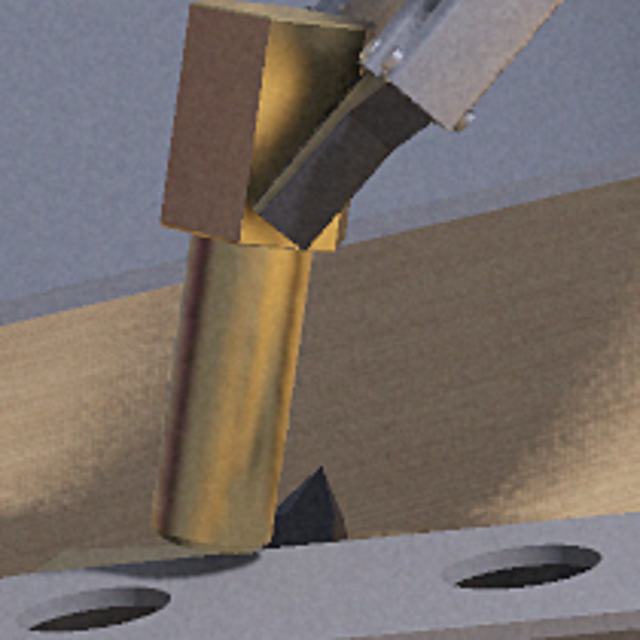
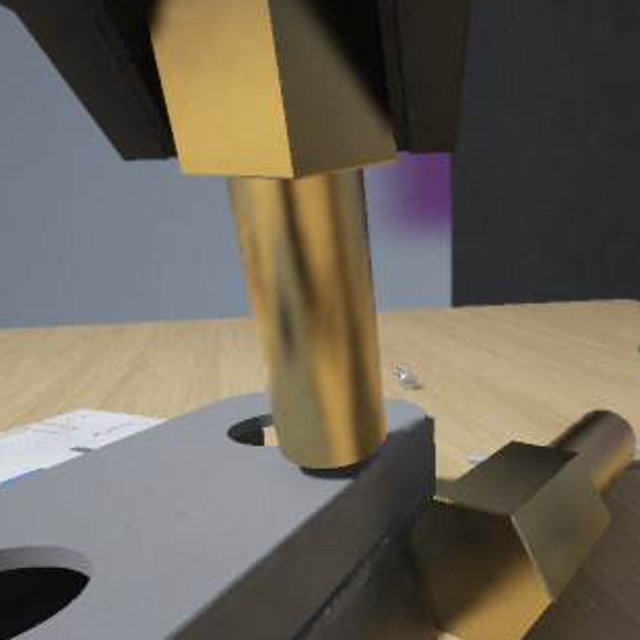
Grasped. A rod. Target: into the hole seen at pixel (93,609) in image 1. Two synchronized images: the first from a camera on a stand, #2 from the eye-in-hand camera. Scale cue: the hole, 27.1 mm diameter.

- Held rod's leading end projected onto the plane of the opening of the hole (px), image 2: [335, 462]
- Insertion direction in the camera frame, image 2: [0.00, 0.97, 0.22]
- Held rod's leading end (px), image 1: [209, 540]
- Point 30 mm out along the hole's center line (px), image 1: [67, 439]
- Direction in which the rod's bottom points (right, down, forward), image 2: [0.02, 0.87, 0.48]
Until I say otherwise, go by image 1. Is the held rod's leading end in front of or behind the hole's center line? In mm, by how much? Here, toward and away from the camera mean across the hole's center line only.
Behind, 19 mm
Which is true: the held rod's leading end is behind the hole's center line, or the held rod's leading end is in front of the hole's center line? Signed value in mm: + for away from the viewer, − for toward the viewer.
19
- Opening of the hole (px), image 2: [286, 427]
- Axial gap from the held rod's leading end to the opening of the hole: 4 mm
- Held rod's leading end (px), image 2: [334, 442]
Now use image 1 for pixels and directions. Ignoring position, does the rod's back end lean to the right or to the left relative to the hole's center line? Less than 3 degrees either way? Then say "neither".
Right
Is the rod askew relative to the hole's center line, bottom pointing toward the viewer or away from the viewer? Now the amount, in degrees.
Toward, 0.5 degrees
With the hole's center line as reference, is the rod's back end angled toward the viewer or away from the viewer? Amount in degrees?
Away, 0.5 degrees
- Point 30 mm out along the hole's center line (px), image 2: [277, 303]
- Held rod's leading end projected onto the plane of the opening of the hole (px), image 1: [212, 564]
